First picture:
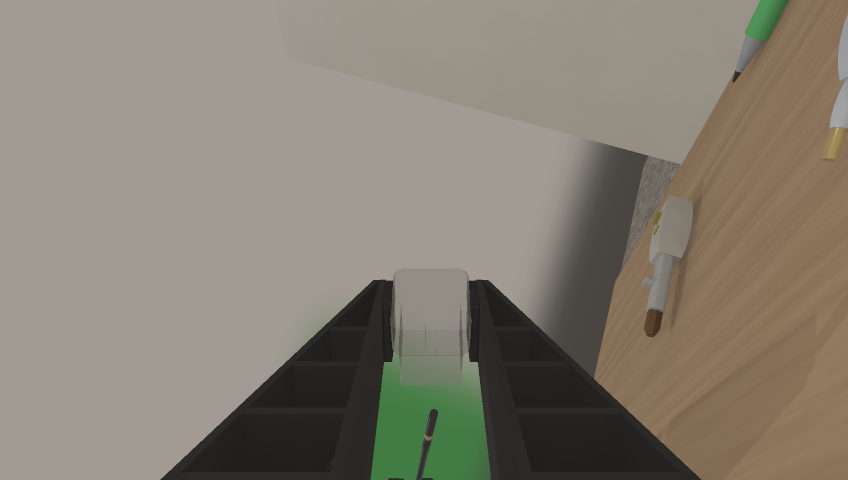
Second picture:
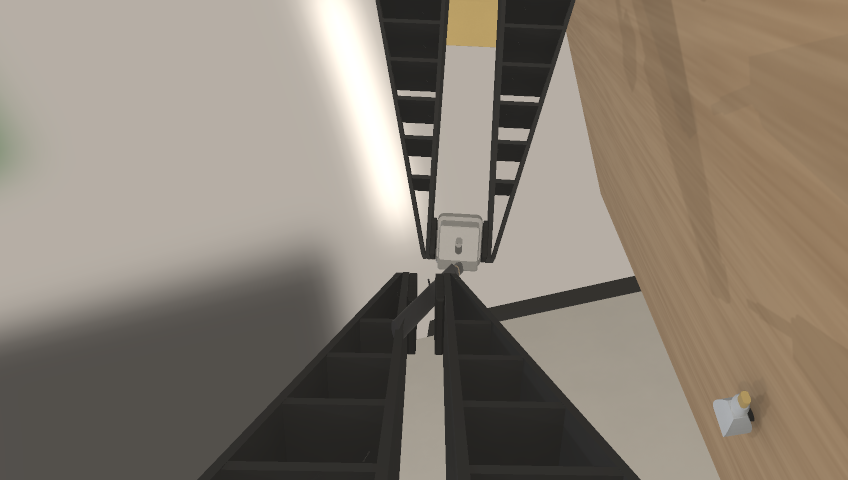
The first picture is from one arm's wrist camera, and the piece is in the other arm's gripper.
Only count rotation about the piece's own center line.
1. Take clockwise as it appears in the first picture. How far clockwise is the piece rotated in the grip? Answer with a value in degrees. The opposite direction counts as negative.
+13
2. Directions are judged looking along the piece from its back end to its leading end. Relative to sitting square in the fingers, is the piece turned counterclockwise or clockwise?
counterclockwise
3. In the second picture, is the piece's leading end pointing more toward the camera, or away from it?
away
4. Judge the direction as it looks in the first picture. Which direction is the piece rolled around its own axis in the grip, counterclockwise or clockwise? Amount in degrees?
13° clockwise
